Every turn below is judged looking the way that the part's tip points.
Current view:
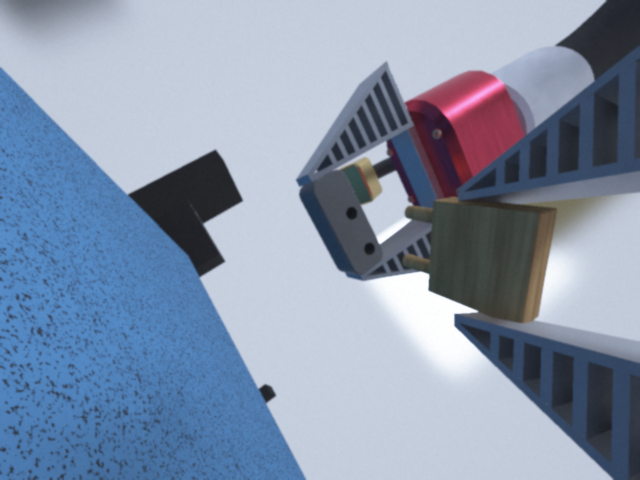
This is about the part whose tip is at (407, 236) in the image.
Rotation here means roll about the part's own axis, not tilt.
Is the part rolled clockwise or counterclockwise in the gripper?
counterclockwise

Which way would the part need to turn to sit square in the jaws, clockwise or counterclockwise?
clockwise
